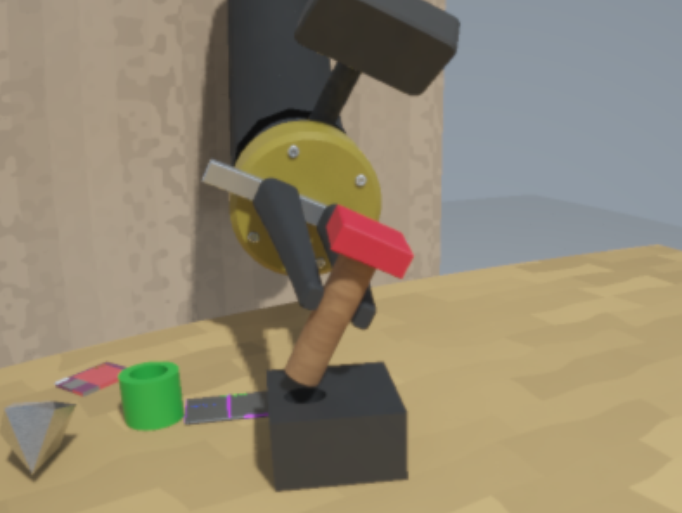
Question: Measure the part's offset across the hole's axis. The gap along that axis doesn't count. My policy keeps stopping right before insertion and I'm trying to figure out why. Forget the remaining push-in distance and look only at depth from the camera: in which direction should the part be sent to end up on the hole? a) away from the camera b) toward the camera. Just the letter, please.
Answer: b

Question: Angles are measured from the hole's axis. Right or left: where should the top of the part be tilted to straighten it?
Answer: left

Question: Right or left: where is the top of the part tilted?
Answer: right
